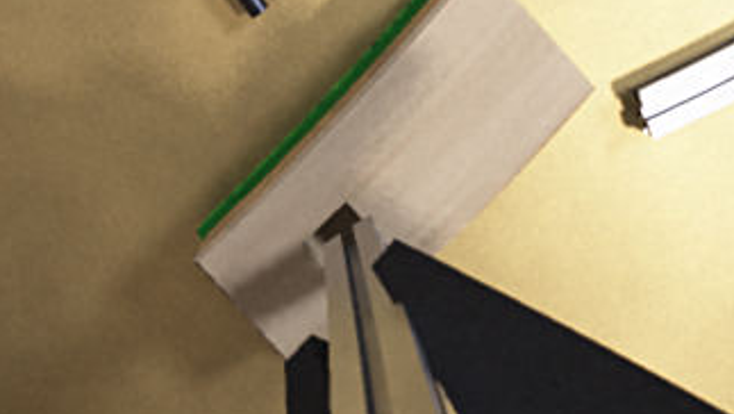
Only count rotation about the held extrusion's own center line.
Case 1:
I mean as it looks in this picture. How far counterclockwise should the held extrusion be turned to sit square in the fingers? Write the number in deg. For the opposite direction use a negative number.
19
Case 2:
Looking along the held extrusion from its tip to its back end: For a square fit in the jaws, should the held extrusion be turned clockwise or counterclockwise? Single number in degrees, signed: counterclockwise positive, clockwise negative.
-19
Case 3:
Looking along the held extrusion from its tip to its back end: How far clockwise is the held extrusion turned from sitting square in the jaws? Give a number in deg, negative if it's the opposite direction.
-19
